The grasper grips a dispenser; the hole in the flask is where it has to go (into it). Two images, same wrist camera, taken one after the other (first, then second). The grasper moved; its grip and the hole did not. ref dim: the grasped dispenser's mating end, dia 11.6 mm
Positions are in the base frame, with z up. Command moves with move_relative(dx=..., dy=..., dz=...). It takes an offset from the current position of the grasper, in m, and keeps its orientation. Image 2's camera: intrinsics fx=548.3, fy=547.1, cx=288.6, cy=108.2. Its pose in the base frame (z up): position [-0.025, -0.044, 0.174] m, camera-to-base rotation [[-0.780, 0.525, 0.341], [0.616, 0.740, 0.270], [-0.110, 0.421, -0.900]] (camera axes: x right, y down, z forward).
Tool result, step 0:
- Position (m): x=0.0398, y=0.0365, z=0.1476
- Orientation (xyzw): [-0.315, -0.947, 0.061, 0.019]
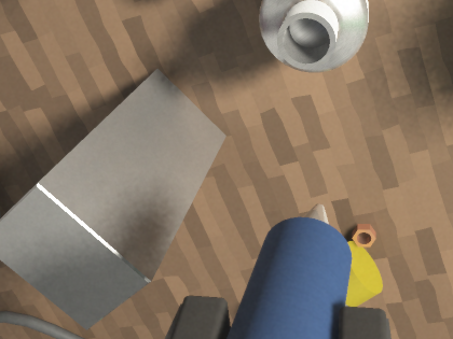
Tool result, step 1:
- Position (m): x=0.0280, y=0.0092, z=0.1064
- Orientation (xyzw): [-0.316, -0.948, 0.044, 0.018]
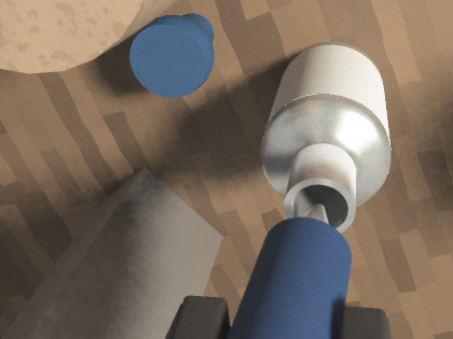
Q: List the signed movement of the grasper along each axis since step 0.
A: x=-0.0118, y=-0.0273, z=-0.0412
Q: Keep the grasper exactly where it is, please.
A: move_relative(dx=0.0000, dy=0.0000, dz=0.0000)
